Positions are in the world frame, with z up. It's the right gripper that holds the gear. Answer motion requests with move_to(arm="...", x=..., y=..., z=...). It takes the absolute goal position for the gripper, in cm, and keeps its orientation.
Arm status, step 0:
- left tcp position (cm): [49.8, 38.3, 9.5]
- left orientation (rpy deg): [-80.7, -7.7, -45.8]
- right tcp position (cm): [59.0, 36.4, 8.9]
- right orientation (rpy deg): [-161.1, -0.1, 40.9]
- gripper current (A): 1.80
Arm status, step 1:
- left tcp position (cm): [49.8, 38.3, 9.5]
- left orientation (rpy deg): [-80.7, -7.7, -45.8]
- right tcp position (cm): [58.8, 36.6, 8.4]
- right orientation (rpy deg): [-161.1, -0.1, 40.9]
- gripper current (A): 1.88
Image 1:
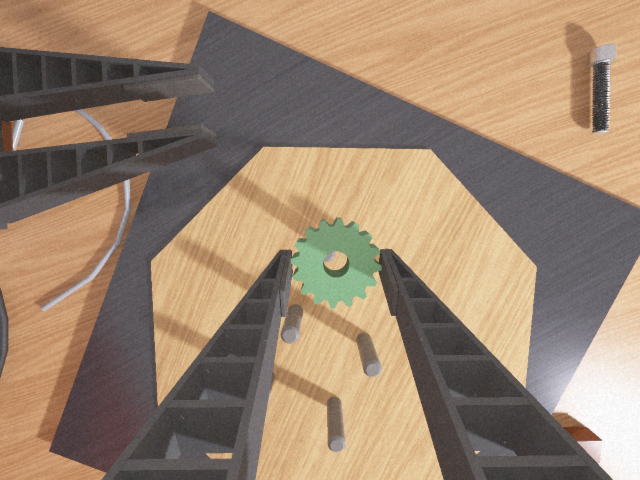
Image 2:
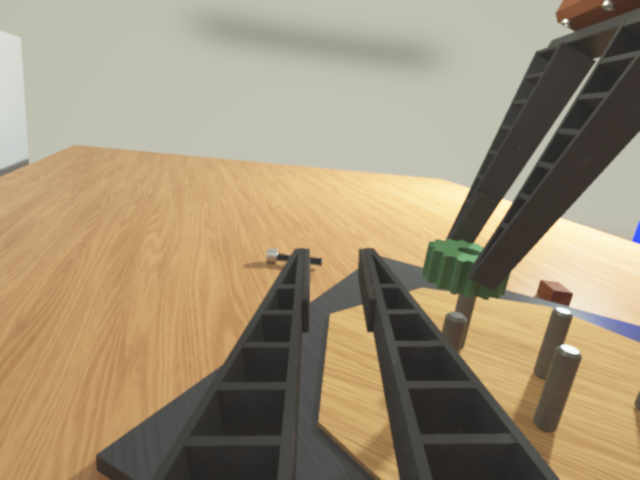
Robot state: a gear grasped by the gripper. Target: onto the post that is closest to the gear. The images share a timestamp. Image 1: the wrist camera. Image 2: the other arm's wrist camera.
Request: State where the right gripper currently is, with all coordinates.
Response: [58.8, 36.6, 8.4]

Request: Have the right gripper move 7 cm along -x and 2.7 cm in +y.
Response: move_to(arm="right", x=51.8, y=39.3, z=8.4)

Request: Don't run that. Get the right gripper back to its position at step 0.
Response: move_to(arm="right", x=59.0, y=36.4, z=8.9)
